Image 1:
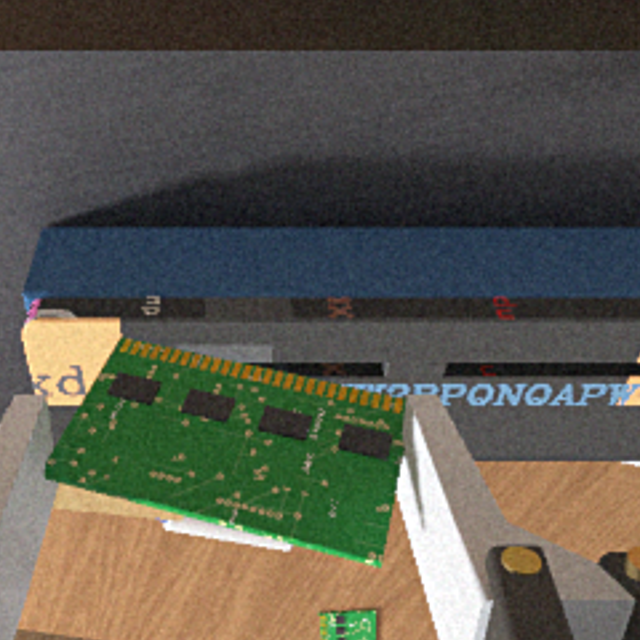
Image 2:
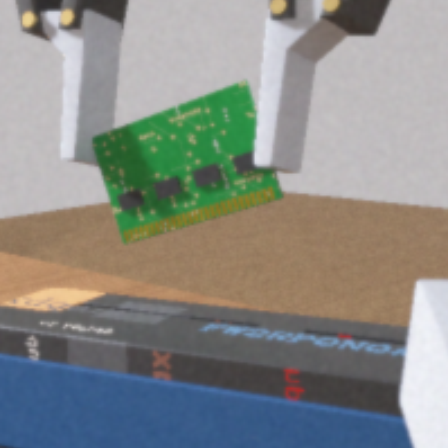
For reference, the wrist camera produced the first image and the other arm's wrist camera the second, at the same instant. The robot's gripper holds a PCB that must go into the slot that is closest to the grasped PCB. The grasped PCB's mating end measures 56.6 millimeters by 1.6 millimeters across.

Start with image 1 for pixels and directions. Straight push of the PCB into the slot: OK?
Not yet. Tilt the PCB's rear end 17° to the right, pivoting on its leading end. Shift the PCB 1.3 mm to the left and 21.8 mm further from the camera. Then guide it straight in.
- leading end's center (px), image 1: (261, 369)
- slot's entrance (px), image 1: (255, 370)
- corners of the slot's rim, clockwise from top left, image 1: (123, 364), (387, 364), (384, 377), (125, 377)
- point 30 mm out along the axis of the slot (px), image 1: (259, 475)
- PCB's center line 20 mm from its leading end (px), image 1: (230, 449)
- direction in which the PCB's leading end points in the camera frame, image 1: [0.30, -0.67, 0.68]
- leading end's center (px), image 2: (200, 222)
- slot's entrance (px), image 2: (163, 313)
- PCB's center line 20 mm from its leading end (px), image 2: (179, 157)
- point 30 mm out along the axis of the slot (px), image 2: (159, 207)
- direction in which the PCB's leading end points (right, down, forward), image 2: [0.30, 0.95, 0.03]
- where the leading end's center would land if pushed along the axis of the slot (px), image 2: (202, 296)
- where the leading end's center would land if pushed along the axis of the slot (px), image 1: (258, 294)
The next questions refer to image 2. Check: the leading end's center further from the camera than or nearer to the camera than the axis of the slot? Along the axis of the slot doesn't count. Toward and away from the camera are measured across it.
further
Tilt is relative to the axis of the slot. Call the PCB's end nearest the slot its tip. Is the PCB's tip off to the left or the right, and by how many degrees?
The right, 16°
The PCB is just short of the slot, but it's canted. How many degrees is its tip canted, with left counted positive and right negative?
-16°
